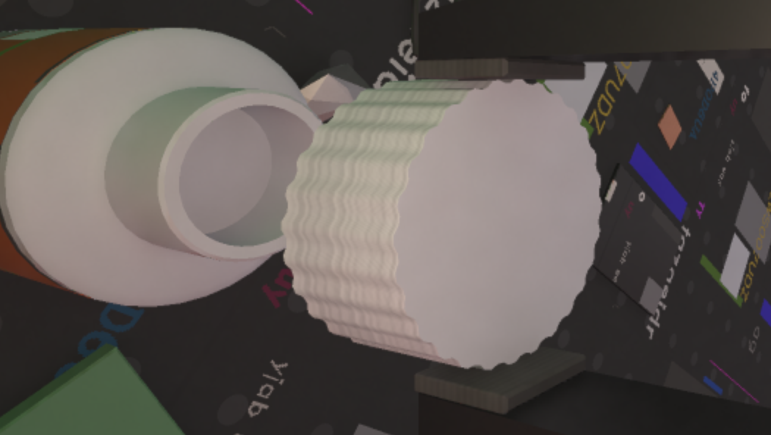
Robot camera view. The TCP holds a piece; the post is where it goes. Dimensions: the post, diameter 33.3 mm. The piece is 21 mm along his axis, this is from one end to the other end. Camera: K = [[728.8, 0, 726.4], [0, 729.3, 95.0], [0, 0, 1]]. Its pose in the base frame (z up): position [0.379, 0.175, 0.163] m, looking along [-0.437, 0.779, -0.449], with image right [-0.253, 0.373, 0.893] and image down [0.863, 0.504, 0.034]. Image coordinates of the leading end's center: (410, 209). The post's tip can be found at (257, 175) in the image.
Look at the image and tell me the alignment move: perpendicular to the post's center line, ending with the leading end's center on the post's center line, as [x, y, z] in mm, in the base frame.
[-4.1, 6.8, 0.0]

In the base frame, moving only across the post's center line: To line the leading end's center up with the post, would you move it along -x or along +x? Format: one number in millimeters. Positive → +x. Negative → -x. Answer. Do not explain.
-4.1

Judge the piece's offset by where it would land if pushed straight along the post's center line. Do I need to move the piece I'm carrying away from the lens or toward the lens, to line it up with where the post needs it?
I need to move it away from the lens.

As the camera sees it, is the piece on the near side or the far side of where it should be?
the near side
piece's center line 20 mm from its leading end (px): (510, 219)
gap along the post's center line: 52.0 mm
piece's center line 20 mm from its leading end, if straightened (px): (510, 224)

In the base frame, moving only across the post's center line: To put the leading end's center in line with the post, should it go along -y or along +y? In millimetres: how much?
+y, 6.8 mm

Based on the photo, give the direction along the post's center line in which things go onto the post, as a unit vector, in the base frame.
[0.00, 0.00, -1.00]
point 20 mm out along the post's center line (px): (324, 184)

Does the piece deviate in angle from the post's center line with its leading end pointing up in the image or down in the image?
down
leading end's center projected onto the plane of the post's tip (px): (213, 180)
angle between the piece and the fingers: 0°
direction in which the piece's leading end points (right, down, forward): [-0.89, 0.00, 0.45]
